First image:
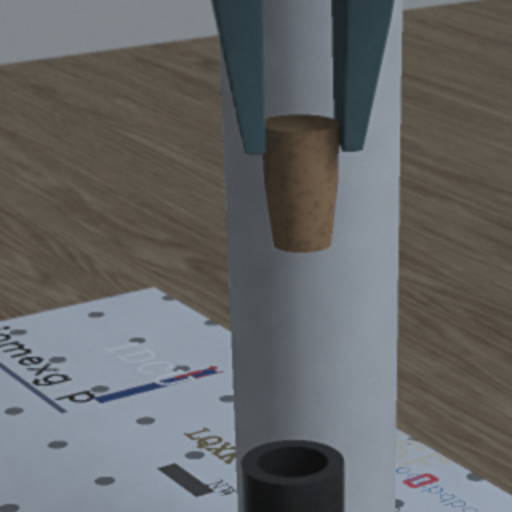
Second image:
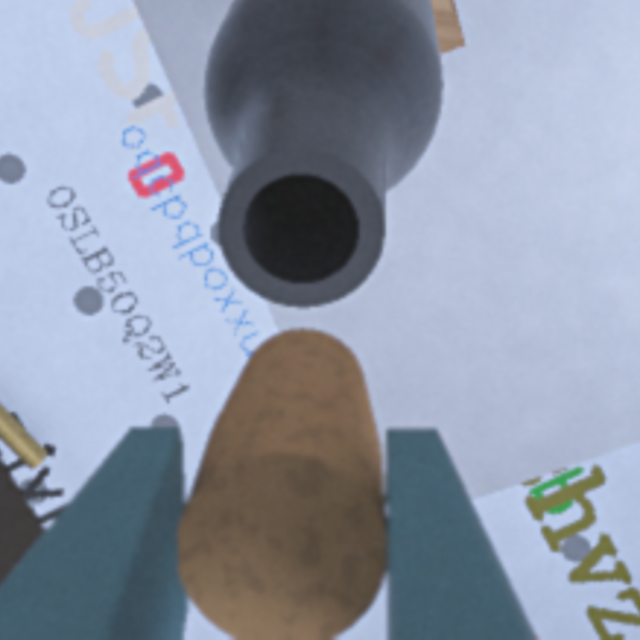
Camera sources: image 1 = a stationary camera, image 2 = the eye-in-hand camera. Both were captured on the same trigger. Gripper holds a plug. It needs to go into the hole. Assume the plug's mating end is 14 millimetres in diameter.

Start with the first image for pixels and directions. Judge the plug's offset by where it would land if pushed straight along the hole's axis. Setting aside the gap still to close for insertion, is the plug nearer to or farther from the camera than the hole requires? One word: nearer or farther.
farther
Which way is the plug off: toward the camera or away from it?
Away from the camera, 4.5 mm.
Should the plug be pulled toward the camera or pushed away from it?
pulled
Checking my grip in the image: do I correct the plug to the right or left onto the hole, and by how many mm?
Left, 2.6 mm
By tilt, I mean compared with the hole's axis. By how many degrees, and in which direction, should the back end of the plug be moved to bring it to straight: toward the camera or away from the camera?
3°, toward the camera
